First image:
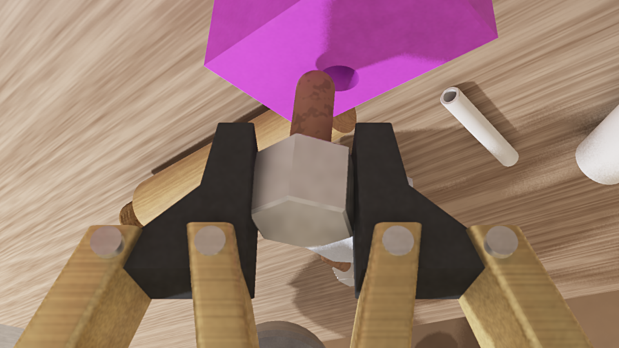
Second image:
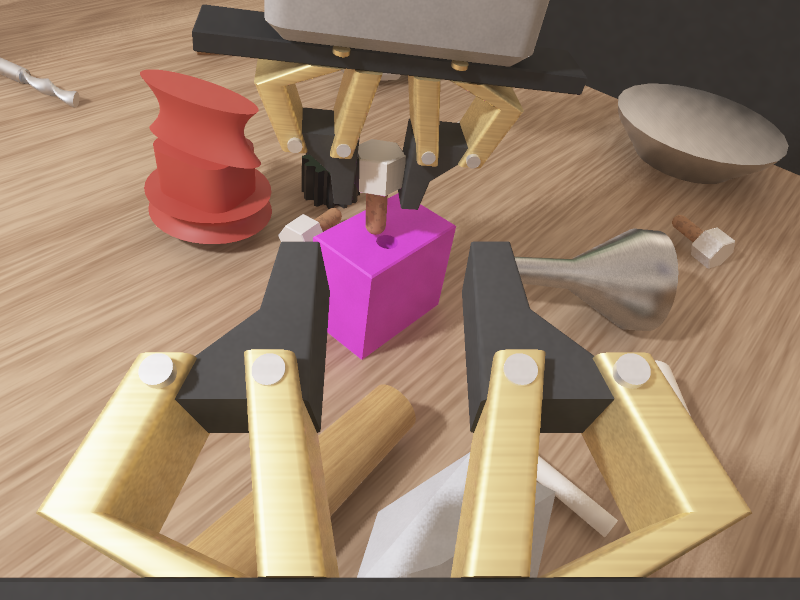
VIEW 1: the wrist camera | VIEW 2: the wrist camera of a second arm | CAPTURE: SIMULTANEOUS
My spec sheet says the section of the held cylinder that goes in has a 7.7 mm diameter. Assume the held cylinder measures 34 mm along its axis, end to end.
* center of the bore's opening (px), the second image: (387, 241)
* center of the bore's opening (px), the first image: (338, 78)
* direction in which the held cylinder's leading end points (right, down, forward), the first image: [0.09, -0.84, 0.53]
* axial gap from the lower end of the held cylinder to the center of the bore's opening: 0.17 cm
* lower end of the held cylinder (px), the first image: (317, 75)
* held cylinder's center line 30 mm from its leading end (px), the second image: (378, 160)
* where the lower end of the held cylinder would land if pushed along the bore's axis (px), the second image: (374, 236)
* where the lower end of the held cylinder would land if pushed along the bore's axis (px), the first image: (317, 68)
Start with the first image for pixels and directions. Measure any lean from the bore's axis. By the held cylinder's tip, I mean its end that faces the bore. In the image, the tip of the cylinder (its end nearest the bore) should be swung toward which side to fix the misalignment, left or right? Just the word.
left
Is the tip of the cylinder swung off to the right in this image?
Yes.
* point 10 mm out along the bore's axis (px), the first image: (338, 119)
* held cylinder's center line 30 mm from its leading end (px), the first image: (303, 207)
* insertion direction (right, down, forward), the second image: [-0.12, 0.72, 0.68]
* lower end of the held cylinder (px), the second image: (375, 232)
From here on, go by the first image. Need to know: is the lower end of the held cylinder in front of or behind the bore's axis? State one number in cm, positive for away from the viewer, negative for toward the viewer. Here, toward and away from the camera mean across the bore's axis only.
-0.30
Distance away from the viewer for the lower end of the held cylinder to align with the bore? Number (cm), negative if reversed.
0.30
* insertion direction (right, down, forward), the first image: [0.04, -0.87, 0.49]
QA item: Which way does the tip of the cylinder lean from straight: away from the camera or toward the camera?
The tip leans 3° away from the camera.
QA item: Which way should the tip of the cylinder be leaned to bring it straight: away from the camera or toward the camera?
The tip should be leaned 3° toward the camera.
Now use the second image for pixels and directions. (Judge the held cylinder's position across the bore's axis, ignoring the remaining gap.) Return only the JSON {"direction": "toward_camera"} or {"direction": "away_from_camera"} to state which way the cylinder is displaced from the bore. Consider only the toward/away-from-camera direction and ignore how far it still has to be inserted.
{"direction": "away_from_camera"}
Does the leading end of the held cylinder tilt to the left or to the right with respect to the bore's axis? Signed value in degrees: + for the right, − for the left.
3
